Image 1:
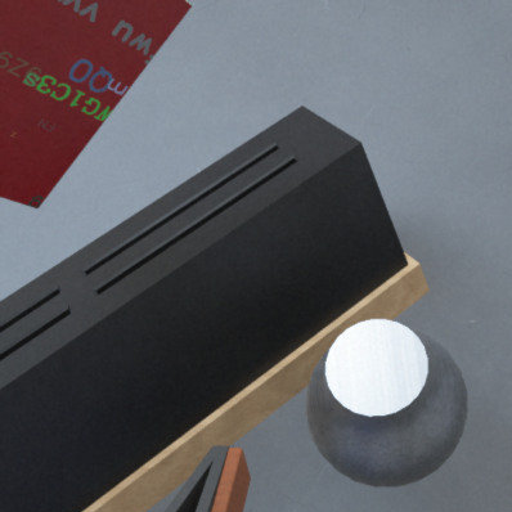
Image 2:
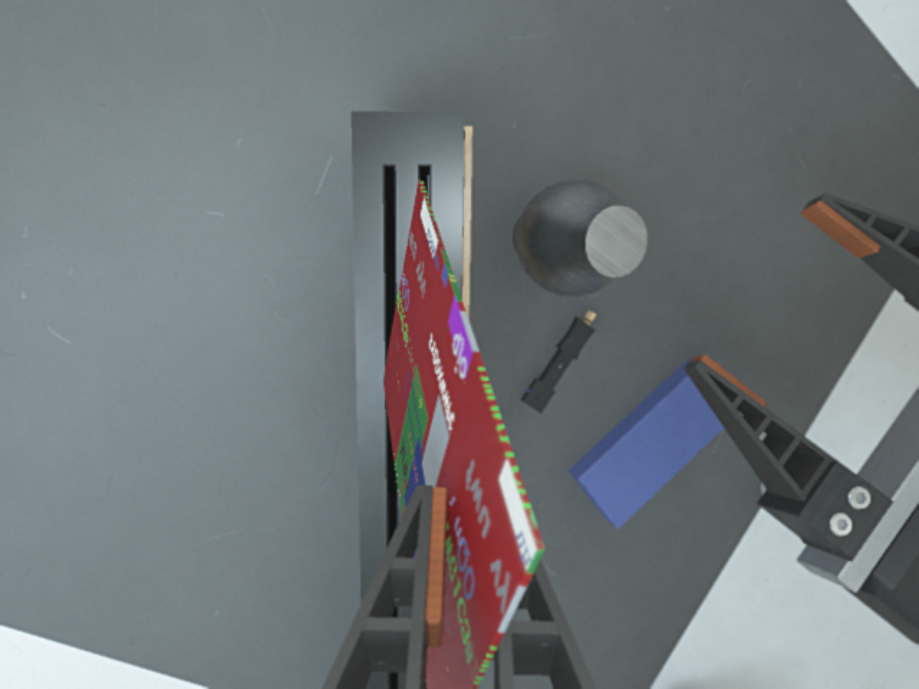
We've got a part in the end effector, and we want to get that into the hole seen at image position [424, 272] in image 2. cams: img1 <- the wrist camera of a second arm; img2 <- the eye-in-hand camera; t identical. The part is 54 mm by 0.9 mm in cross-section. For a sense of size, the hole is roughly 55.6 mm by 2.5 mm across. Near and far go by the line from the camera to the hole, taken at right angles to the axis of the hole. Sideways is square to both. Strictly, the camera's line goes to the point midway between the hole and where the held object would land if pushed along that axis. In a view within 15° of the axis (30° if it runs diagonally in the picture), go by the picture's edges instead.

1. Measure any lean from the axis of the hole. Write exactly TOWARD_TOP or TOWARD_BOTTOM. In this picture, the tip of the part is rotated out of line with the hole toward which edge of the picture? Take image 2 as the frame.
TOWARD_TOP
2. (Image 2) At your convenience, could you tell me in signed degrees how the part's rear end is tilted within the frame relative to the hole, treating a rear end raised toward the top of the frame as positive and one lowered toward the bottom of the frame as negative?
-28°
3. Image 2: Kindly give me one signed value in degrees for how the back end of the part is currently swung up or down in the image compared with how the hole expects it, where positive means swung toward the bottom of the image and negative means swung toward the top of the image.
+28°
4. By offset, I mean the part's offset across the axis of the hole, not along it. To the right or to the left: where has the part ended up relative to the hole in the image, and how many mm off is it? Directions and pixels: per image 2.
To the left, 3.5 mm
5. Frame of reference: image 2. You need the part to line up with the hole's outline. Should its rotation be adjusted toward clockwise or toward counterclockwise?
It should be adjusted toward counterclockwise.
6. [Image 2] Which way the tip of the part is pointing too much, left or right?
It points too much to the left.
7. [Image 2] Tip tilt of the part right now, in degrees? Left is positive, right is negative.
+11°
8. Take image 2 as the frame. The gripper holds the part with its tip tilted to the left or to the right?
The tip is tilted to the left.
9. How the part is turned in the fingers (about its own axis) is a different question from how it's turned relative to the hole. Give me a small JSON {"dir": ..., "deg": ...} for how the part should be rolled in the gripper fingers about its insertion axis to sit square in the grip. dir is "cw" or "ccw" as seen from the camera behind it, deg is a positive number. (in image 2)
{"dir": "ccw", "deg": 12}
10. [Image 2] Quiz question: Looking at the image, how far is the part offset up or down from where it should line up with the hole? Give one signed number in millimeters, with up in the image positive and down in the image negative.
-1.8 mm
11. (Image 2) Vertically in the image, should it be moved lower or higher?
Higher
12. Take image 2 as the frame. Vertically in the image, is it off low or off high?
Low
